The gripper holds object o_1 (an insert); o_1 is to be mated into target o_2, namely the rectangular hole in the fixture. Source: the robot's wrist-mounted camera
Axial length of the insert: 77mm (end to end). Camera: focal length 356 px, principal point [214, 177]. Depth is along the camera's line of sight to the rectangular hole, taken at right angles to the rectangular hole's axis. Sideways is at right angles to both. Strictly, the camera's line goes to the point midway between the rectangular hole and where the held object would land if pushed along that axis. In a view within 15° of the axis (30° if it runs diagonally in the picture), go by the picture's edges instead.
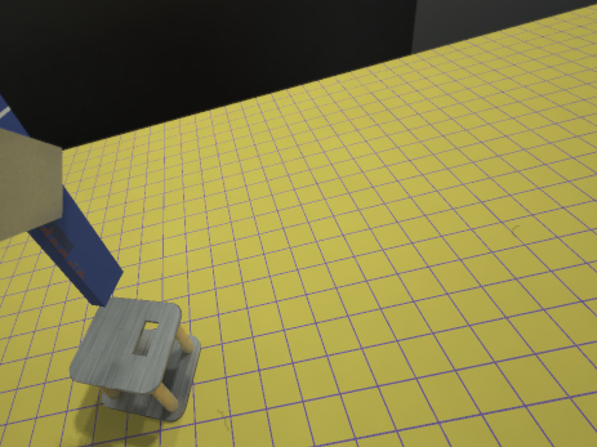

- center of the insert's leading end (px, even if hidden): [109, 289]
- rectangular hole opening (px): [145, 337]
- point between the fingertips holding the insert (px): [44, 182]
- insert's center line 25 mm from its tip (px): [67, 236]
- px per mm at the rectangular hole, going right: 2.9
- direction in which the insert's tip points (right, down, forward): [0.24, 0.74, 0.63]
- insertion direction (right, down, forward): [0.24, 0.74, 0.63]
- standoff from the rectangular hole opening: 38.2 mm
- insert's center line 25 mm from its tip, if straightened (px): [67, 236]
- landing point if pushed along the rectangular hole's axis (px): [153, 346]
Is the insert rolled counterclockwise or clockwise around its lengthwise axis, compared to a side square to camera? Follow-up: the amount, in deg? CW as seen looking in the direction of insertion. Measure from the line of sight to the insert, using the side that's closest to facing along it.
counterclockwise, 32 degrees
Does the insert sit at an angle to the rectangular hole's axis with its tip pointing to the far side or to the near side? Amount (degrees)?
0 degrees
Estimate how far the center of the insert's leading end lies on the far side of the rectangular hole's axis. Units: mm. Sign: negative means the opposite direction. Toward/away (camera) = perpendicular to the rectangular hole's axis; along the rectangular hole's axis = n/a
-5.0
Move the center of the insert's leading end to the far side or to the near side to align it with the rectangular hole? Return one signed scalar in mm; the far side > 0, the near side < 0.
5.0
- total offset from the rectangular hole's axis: 5.1 mm
